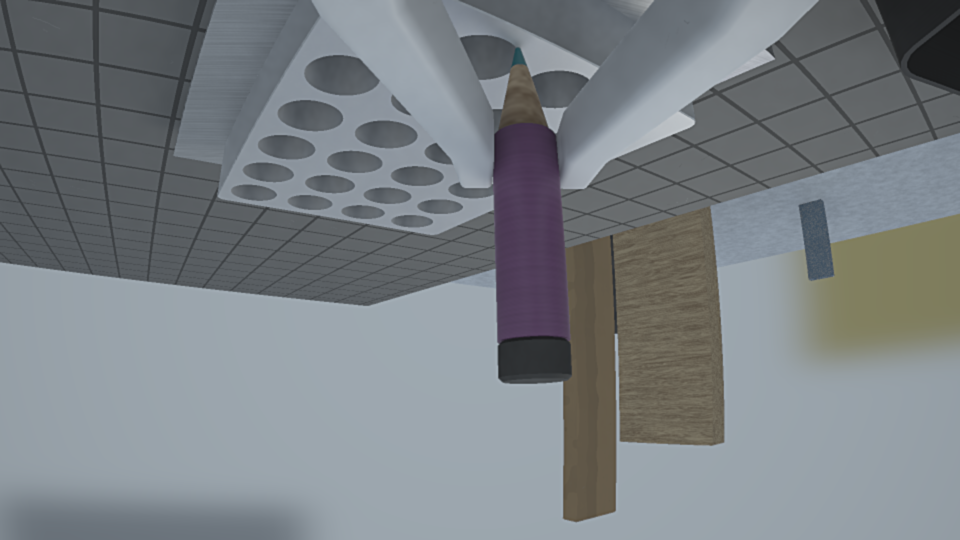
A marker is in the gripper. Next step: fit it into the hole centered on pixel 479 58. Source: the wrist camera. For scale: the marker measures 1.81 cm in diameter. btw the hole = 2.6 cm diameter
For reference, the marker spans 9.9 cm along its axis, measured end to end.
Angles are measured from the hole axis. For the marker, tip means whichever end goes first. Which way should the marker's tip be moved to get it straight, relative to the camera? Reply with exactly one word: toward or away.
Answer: toward
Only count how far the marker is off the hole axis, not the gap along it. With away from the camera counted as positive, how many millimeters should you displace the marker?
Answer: 5.4 mm
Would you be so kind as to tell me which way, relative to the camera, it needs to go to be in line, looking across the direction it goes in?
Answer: Away from the camera
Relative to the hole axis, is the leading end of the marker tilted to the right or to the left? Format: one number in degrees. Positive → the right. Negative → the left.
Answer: -1
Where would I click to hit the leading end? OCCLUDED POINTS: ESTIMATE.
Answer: (518, 49)
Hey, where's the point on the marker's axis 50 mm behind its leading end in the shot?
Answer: (527, 195)
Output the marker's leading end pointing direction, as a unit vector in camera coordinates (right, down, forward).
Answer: [-0.02, -0.96, 0.27]
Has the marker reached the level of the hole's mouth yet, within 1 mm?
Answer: Yes
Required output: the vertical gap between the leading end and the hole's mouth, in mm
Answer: 0.2 mm
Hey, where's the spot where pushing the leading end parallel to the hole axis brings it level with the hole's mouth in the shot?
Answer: (518, 48)
